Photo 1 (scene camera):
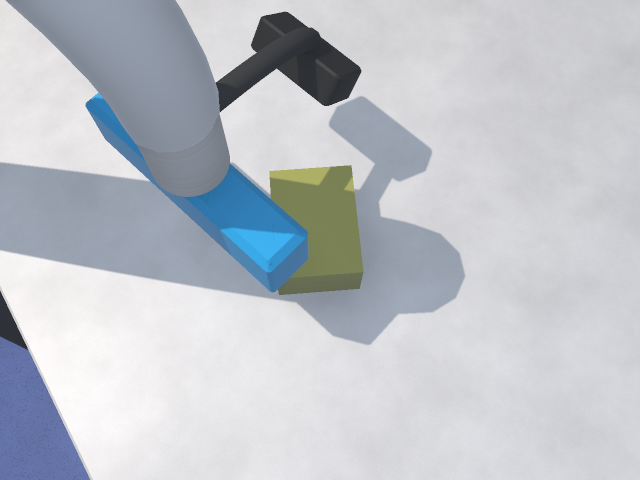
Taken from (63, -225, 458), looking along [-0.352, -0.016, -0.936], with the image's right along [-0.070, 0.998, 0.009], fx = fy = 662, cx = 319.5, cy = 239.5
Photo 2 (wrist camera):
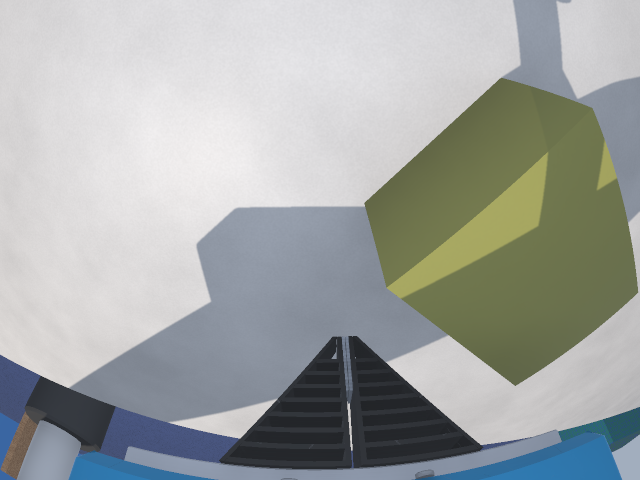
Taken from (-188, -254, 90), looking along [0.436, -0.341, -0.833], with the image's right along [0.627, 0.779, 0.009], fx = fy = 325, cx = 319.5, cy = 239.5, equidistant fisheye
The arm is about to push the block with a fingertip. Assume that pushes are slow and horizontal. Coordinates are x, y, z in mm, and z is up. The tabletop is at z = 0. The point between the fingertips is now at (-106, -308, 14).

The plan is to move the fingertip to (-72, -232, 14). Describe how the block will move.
It slides, and turns counterclockwise by about 40° (seen from above).

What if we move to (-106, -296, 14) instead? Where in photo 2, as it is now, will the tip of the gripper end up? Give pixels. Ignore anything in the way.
(369, 331)

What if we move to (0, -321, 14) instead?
(426, 427)
